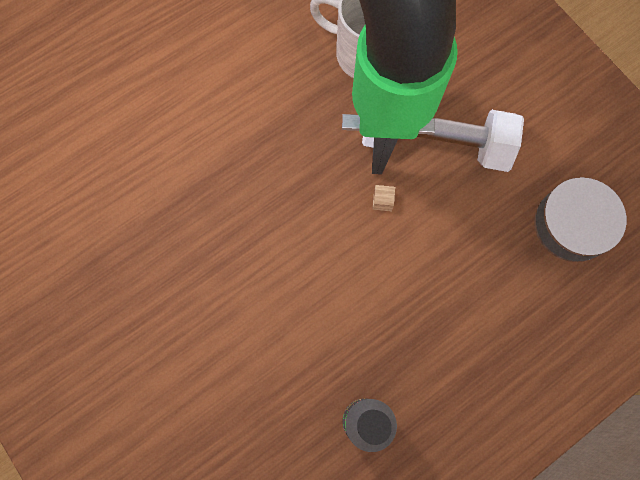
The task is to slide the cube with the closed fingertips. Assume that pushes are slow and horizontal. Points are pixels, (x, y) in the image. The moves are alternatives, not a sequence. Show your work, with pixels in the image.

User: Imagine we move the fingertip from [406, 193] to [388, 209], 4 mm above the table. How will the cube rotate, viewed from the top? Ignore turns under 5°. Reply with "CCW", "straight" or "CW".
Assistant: Center of mass: [383, 198]
Looking along the push, its line passes 12 mm left of the center of mass.
Pushing on the left turns it clockwise.
Answer: CW

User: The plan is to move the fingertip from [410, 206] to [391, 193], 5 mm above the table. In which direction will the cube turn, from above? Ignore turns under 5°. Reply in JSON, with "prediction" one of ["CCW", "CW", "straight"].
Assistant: Center of mass: [383, 198]
Looking along the push, its line passes 12 mm right of the center of mass.
Pushing on the right turns it counterclockwise.
Answer: {"prediction": "CCW"}

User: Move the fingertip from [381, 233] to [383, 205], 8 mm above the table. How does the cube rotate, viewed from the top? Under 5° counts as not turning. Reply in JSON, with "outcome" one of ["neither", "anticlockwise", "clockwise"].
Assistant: Center of mass: [383, 198]
The line of the push goes through the center of mass.
That leaves almost no lever to turn it.
Answer: {"outcome": "neither"}

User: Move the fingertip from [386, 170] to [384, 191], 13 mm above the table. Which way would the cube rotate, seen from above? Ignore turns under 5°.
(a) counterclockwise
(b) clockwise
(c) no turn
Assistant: Center of mass: [383, 198]
The line of the push goes through the center of mass.
That leaves almost no lever to turn it.
Answer: c

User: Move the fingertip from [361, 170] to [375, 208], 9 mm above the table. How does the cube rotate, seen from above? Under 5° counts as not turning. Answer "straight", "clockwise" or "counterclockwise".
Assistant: Center of mass: [383, 198]
Looking along the push, its line passes 12 mm right of the center of mass.
Pushing on the right turns it counterclockwise.
Answer: counterclockwise

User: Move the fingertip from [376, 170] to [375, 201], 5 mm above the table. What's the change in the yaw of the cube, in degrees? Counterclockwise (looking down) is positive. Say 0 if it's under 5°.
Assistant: Center of mass: [383, 198]
Looking along the push, its line passes 8 mm right of the center of mass.
Pushing on the right turns it counterclockwise.
Answer: 29
